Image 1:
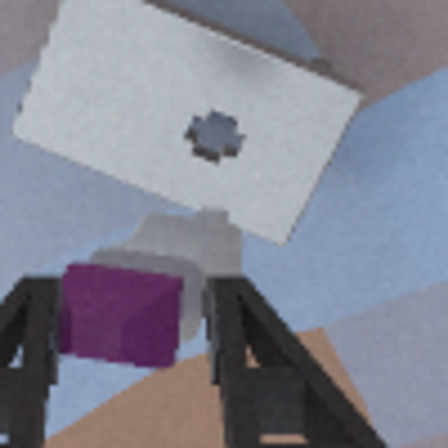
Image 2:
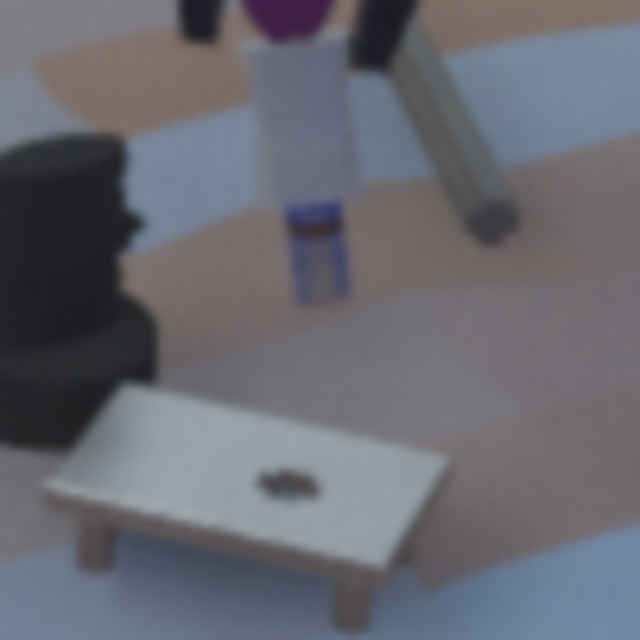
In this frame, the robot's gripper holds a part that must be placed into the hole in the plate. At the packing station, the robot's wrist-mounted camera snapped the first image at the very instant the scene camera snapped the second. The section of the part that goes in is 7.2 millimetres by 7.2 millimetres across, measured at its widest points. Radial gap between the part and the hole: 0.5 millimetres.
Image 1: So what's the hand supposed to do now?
Tilt the part's tail end 12 degrees to the right and 16 degrees away from the viewer, pivoting on its leading end. Roll it 21 degrees clockwise, as seen from its tail end. Shift the part 2.8 mm to the left. Then guide it straight in.

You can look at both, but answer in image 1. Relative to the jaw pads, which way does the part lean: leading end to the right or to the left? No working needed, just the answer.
Right

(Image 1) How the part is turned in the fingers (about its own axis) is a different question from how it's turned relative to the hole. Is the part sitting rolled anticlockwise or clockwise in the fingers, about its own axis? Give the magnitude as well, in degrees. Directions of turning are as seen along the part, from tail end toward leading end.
Clockwise, 4 degrees
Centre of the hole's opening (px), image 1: (214, 138)
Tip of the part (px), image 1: (214, 233)
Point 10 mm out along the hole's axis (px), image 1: (207, 170)
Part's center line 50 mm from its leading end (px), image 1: (101, 332)
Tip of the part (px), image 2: (324, 301)
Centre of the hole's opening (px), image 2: (289, 484)
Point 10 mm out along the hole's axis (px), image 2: (294, 417)
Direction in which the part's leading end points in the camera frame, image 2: [0.13, 0.99, 0.12]
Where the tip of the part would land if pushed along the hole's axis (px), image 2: (311, 486)
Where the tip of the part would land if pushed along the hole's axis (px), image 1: (233, 140)
